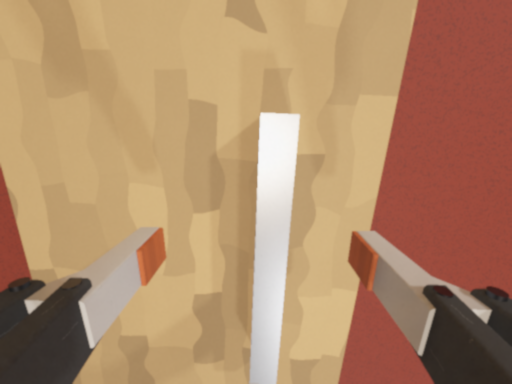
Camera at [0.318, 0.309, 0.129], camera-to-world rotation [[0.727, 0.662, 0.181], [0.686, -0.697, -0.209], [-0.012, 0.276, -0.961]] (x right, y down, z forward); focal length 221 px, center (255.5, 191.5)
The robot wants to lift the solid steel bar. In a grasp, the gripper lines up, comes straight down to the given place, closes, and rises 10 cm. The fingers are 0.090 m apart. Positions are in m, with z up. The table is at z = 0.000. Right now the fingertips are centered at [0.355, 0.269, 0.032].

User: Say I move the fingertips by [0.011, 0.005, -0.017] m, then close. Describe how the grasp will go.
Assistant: It's held firmly, and lifts cleanly.

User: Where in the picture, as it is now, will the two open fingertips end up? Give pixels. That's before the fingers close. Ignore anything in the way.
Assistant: [198, 233] and [356, 236]

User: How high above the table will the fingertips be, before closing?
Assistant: 0.015 m

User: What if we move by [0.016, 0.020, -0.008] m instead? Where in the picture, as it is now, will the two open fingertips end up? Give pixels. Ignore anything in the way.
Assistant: [219, 228] and [393, 231]

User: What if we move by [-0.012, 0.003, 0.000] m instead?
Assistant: [148, 224] and [337, 227]

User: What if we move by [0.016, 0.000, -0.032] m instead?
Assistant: [205, 233] and [345, 235]
